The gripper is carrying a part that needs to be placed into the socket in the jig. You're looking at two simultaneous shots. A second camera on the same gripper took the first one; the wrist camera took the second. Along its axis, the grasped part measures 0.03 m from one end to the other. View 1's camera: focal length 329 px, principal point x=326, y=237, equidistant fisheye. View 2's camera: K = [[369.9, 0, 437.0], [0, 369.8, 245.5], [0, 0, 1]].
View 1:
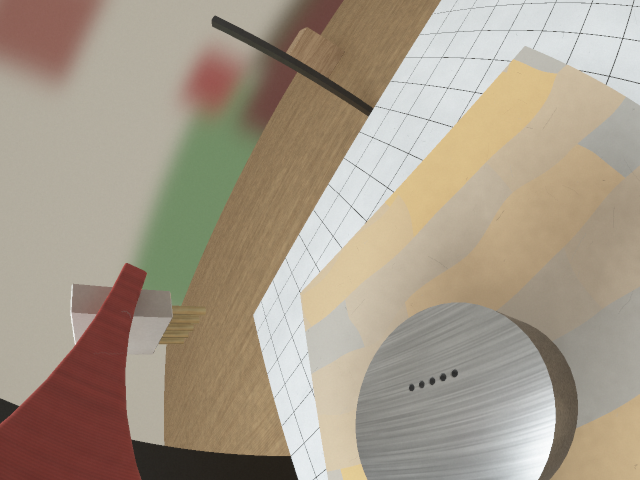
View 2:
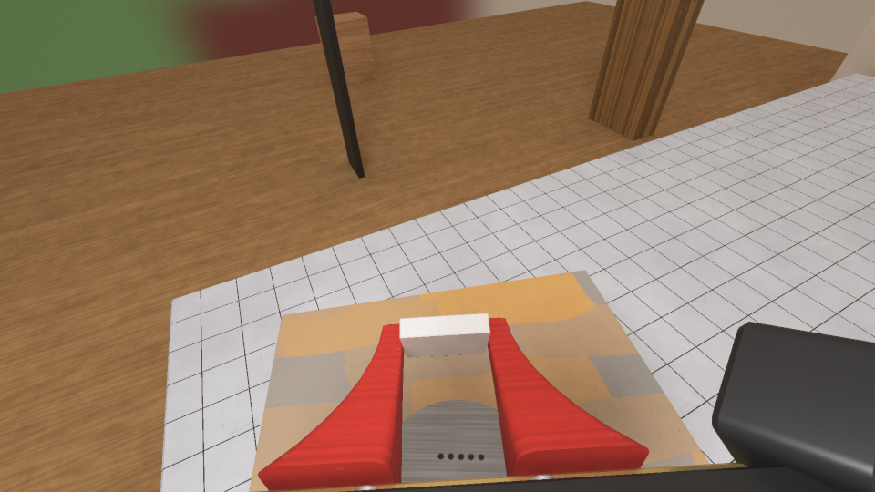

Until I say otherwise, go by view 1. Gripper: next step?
Swing the part's rear end 15° toward the top of the picture and 6° to the far side, pivoting on its leading end. Turn it 4° clockwise, as seen from its rear end. Shift the part 4.0 mm toward the bottom of the picture and 7.4 mm to the near side. Then slide it straight in.
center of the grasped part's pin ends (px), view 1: x=192, y=327
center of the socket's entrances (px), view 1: x=431, y=381
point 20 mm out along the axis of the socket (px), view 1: x=395, y=378
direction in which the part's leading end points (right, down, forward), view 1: [0.76, 0.11, 0.64]
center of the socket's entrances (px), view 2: x=460, y=456
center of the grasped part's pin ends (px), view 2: x=446, y=353
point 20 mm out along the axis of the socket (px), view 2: x=461, y=441
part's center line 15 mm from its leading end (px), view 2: x=445, y=340
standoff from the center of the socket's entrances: 85.2 mm
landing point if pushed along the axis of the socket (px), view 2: x=449, y=443
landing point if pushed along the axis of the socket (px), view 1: x=417, y=369
